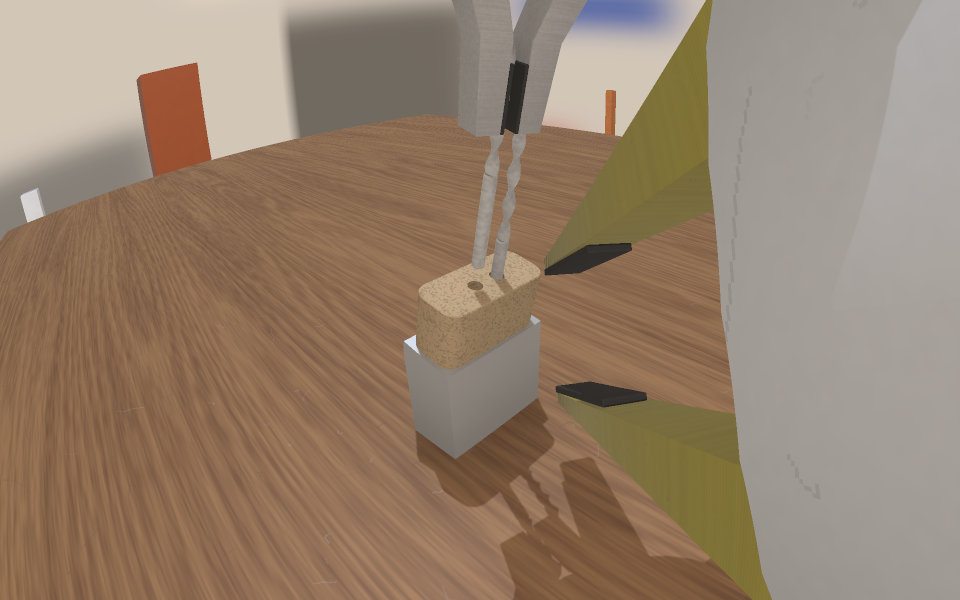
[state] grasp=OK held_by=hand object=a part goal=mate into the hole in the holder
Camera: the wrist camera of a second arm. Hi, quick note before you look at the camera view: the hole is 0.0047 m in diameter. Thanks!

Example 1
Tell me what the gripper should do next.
It's lined up and straight, so slide it straight in.

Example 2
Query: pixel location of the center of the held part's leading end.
(477, 266)

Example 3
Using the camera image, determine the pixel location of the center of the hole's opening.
(475, 285)

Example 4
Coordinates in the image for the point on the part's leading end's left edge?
(471, 265)

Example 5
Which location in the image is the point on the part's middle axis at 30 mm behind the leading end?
(491, 168)

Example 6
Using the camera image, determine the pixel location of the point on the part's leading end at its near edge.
(477, 269)

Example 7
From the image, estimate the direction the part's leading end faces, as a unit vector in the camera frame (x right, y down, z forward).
[-0.12, 0.79, 0.60]

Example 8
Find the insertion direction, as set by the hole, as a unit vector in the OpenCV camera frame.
[-0.12, 0.79, 0.60]

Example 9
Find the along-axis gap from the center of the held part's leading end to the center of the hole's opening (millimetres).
7 mm

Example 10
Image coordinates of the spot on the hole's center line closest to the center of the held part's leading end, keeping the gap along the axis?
(478, 266)

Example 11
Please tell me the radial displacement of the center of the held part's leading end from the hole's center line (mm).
0 mm
